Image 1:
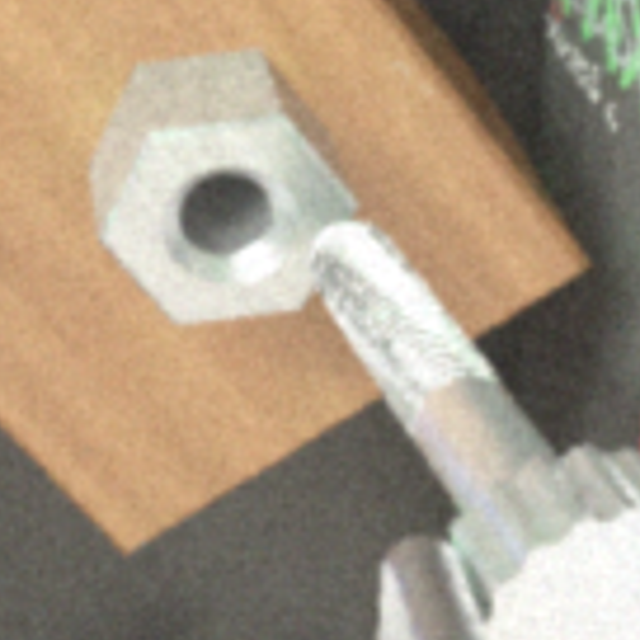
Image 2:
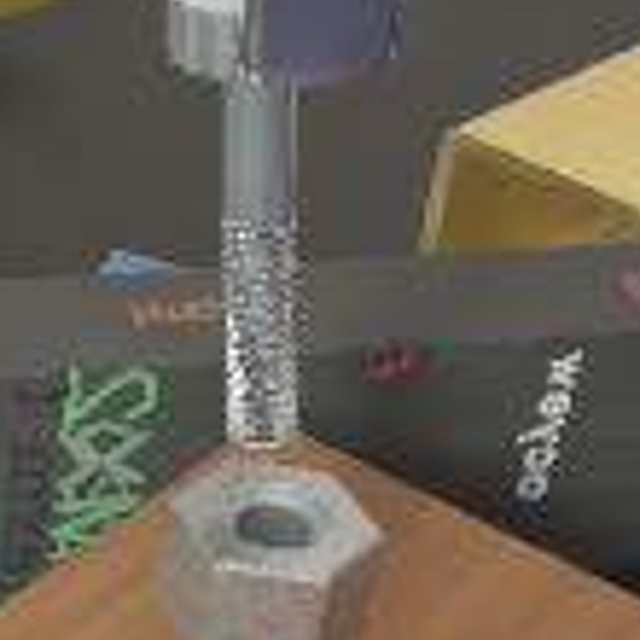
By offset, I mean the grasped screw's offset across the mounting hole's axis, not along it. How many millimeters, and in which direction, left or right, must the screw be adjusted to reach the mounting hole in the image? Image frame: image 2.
3 mm, right
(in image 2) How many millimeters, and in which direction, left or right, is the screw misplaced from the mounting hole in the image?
3 mm, left
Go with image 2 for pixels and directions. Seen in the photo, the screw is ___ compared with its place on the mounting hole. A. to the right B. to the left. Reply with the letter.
B
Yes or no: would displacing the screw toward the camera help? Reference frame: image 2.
Yes
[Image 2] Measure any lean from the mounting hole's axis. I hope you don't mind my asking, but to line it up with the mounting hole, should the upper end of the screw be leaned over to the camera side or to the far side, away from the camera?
Camera side
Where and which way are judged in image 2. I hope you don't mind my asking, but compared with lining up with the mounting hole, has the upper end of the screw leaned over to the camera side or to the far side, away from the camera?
Far side
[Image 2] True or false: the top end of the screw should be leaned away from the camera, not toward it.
False
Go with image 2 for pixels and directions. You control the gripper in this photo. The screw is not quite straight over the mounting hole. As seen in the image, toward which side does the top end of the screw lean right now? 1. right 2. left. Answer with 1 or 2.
2
